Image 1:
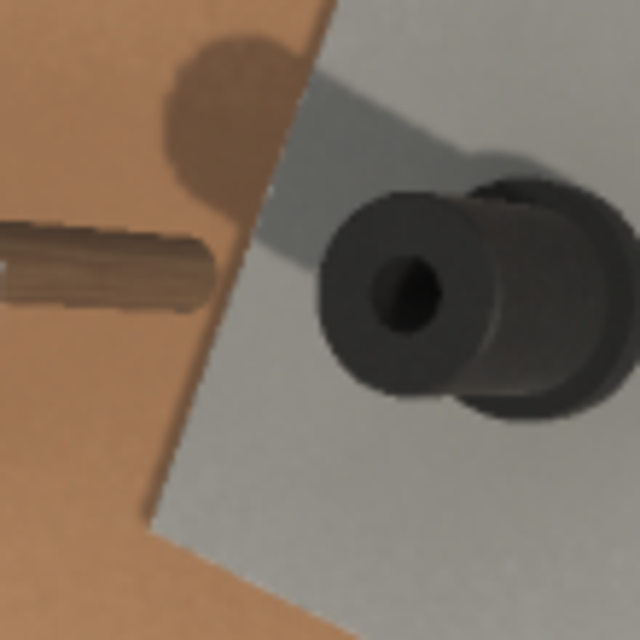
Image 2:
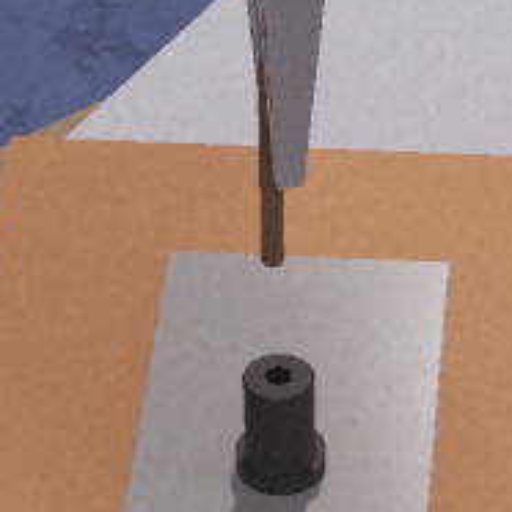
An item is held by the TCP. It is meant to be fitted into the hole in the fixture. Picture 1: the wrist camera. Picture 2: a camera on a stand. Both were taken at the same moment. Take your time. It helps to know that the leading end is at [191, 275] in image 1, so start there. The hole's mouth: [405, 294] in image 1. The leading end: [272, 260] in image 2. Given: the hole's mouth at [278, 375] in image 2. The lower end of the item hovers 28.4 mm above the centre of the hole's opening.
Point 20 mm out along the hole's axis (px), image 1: [260, 287]
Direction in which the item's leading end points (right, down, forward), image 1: [0.38, 0.00, 0.93]
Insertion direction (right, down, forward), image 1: [0.28, -0.02, 0.96]
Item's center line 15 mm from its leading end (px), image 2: [271, 202]
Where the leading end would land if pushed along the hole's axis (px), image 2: [275, 376]
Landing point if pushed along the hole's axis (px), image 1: [406, 286]
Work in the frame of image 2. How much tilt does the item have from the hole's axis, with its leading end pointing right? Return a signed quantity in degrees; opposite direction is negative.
-1
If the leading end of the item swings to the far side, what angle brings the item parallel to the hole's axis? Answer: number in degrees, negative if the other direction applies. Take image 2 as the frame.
-6
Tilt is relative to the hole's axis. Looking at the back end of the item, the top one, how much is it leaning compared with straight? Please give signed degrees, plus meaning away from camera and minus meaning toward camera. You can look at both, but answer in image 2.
-6°
